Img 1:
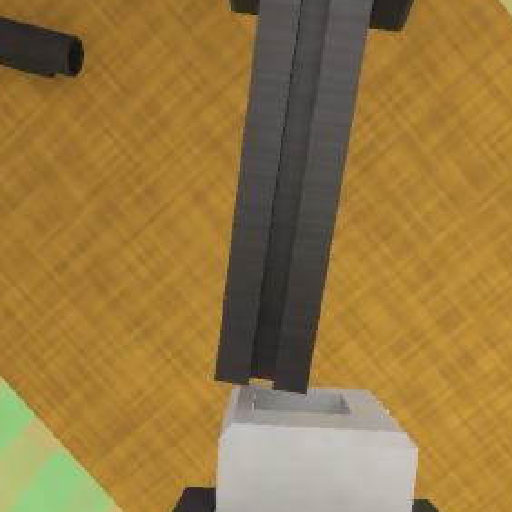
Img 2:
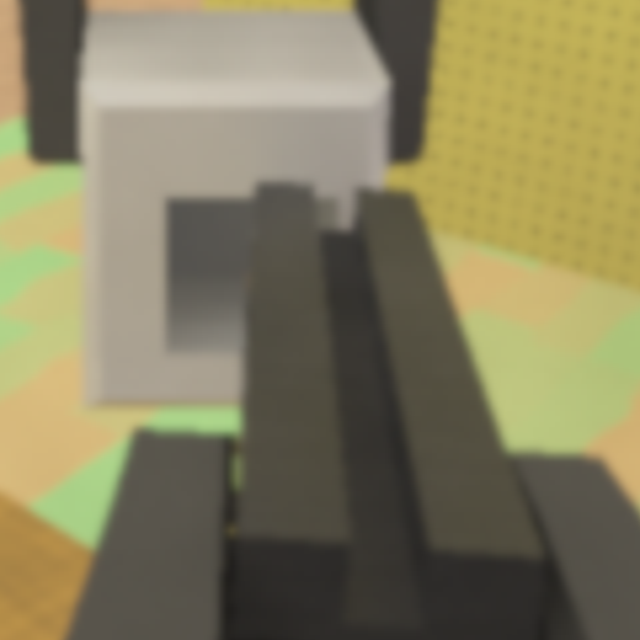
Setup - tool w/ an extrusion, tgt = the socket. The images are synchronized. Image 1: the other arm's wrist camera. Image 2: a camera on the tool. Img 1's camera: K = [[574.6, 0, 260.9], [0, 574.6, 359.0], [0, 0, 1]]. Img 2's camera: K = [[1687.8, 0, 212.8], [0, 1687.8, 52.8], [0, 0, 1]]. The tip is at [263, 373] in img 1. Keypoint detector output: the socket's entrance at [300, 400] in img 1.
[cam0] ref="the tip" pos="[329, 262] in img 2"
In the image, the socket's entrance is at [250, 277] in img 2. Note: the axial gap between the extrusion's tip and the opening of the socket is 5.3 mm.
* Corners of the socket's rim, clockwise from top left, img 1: [255, 388], [340, 393], [353, 415], [253, 409]
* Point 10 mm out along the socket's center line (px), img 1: [303, 346]
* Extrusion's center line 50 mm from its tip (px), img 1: [309, 56]
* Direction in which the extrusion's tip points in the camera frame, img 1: [-0.14, 0.95, 0.28]
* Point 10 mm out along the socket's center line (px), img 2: [257, 320]
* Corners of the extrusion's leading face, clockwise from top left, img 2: [255, 179], [414, 190], [402, 344], [244, 333]
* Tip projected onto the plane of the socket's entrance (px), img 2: [323, 241]
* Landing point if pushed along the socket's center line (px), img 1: [261, 403]
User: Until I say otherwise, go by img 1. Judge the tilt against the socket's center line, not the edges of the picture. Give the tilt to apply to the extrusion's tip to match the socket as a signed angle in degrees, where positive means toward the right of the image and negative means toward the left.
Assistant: +5°
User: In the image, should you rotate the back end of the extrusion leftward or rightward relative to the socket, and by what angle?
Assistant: Leftward, 5°
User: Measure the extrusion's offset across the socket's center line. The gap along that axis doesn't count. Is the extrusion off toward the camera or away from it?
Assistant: toward
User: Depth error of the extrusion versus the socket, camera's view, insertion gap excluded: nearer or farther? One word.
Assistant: nearer
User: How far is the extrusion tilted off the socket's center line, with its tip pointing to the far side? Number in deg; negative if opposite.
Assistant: +7
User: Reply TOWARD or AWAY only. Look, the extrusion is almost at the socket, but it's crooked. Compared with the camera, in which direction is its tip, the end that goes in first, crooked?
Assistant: AWAY
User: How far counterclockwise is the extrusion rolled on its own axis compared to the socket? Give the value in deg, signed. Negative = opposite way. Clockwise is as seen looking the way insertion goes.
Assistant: -3
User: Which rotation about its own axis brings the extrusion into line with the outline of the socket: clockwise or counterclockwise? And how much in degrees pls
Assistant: Counterclockwise, 3°
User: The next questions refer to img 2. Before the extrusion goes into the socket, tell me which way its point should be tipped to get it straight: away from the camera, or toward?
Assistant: Toward
